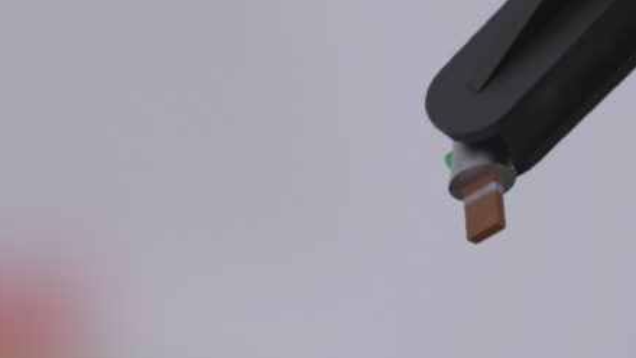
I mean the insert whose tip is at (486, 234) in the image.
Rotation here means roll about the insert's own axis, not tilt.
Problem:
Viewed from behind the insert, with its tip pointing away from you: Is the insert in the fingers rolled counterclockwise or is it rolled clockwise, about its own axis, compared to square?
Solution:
clockwise

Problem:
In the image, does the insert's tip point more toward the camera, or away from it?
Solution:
toward
